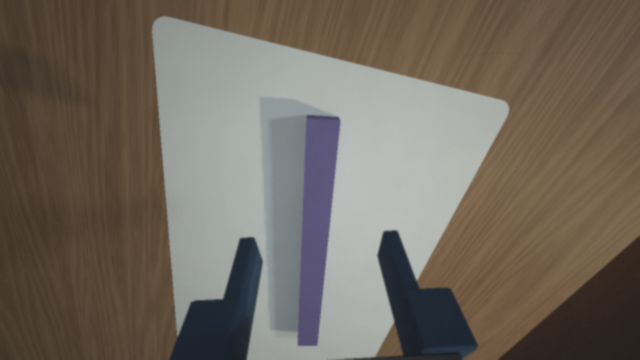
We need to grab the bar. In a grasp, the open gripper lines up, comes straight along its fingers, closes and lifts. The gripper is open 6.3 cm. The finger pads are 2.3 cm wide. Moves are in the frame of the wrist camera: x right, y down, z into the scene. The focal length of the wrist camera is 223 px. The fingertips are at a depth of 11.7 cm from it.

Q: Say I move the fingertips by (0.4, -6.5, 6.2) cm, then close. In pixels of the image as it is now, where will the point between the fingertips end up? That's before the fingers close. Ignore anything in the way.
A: (325, 142)

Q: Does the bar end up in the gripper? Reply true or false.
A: true

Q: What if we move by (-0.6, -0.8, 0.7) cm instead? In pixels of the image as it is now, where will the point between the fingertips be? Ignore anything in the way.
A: (308, 229)

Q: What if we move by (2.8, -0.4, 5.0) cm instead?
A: (357, 221)

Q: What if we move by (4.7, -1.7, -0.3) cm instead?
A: (412, 215)

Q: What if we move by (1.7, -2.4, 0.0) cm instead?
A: (352, 201)

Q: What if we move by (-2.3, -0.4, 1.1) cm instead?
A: (278, 232)

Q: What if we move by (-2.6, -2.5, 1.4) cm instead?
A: (275, 197)

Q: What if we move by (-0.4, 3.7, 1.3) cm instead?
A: (312, 303)
